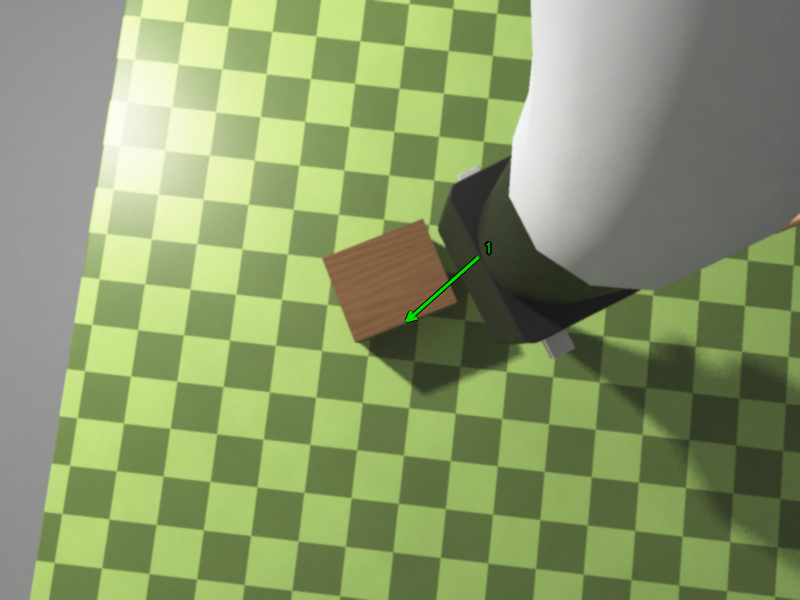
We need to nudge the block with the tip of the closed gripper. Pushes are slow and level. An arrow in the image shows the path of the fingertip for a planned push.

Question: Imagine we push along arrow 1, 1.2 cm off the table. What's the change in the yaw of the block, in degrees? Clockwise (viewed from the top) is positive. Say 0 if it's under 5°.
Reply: 29
